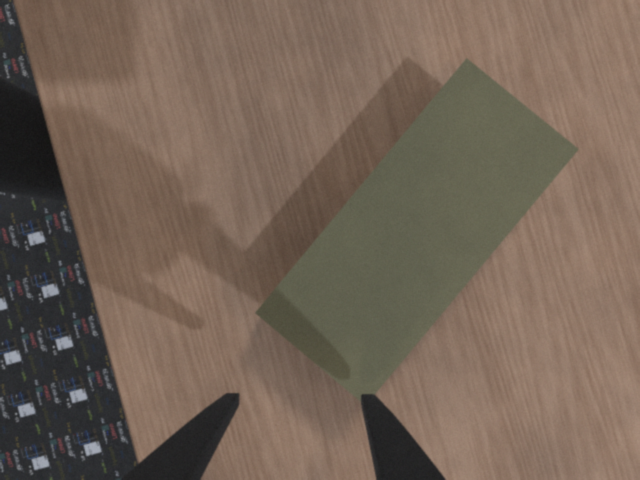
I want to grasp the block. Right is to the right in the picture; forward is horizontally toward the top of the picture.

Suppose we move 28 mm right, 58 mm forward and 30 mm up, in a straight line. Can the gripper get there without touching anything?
Yes

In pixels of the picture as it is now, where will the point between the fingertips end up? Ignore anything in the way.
(385, 247)

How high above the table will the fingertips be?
76 mm
